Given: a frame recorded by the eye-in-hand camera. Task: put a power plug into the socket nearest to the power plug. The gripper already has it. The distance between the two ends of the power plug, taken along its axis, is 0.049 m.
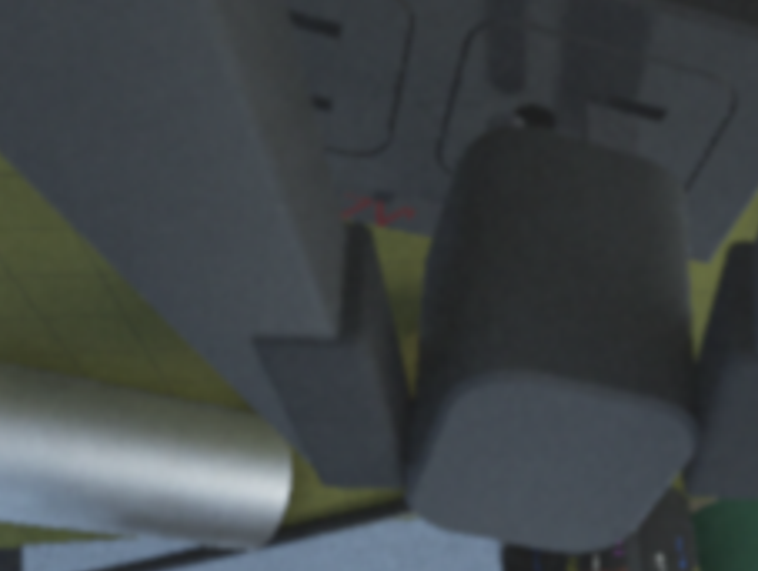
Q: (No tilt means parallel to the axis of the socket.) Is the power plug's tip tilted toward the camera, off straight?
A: No.
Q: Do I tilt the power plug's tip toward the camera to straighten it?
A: Yes.
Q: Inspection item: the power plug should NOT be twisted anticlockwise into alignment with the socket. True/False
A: False
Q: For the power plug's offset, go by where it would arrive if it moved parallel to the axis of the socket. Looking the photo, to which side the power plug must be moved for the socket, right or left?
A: Right
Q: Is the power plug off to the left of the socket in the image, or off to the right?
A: It's off to the left.
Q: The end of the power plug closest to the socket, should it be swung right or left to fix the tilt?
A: It should be swung right.
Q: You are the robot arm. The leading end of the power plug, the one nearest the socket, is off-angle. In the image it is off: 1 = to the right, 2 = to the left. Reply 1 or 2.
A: 2
